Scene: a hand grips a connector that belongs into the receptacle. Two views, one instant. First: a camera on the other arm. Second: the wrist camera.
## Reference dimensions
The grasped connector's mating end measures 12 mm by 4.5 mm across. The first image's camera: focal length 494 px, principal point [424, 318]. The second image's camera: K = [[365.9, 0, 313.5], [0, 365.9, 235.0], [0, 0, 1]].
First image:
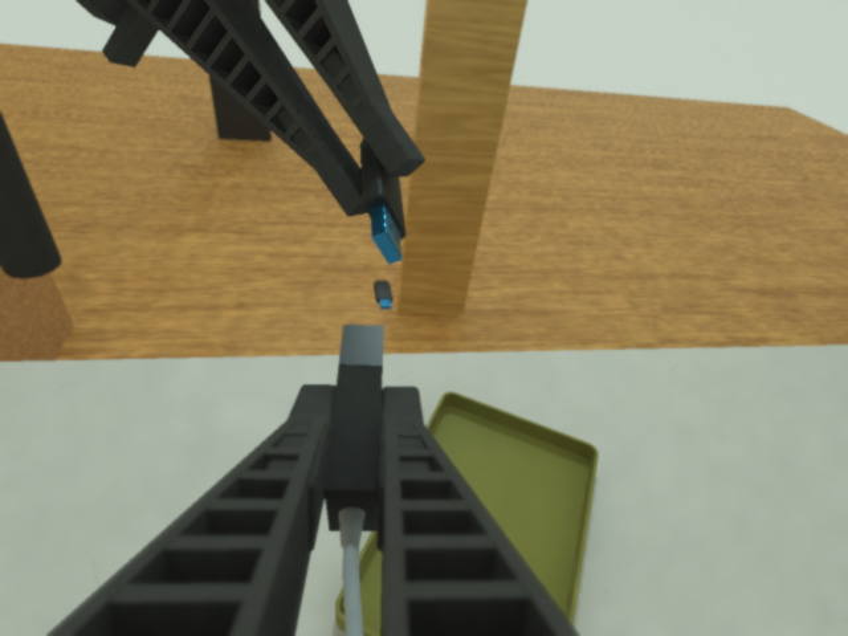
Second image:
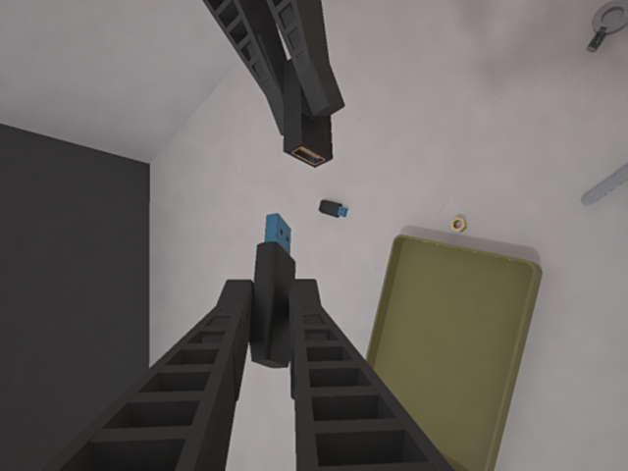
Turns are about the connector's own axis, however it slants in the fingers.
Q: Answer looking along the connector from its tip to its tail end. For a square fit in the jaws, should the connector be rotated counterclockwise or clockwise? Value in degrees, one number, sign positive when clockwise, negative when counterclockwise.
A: -22
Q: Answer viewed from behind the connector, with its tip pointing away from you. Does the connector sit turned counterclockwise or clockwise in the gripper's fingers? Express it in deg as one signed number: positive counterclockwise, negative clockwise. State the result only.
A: +22
